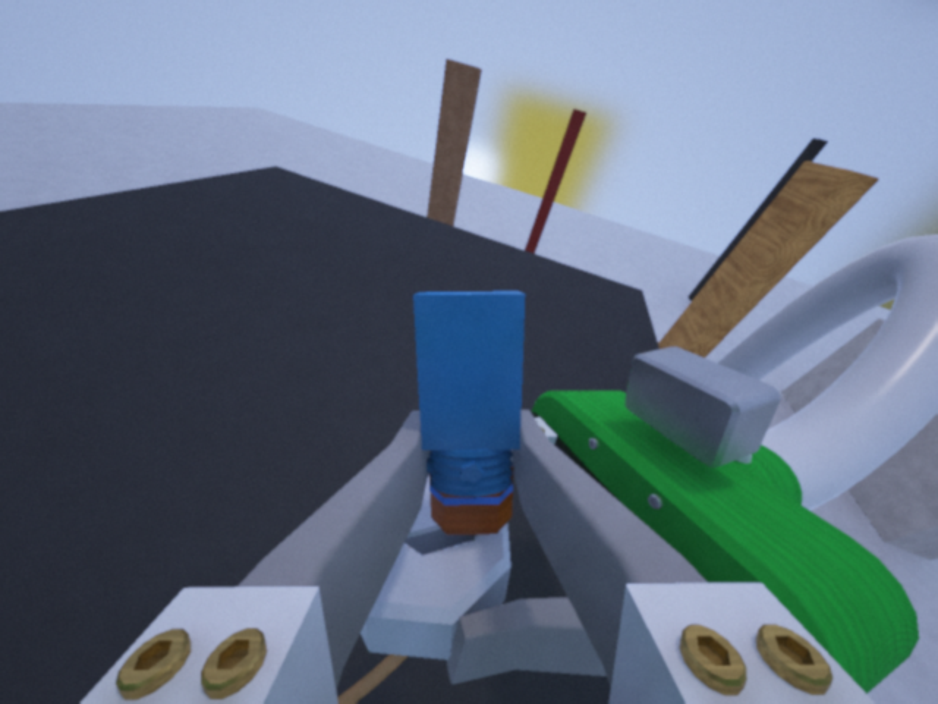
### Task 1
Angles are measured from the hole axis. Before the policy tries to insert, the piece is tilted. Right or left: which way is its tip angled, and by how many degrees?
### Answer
Right, 4 degrees
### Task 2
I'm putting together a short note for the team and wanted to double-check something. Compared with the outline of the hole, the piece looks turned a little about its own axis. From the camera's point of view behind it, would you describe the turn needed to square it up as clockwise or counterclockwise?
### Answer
Counterclockwise
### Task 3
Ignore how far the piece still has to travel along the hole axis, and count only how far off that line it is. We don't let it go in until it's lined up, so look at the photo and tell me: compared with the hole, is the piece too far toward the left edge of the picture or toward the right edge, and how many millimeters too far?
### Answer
Toward the right edge, 7.9 mm
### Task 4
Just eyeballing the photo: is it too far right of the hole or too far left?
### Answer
It's too far right.
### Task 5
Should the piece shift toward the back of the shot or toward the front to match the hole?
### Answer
Toward the front
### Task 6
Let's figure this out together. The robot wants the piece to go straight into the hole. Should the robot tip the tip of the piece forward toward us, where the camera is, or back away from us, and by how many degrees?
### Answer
Back away from us, 8 degrees.
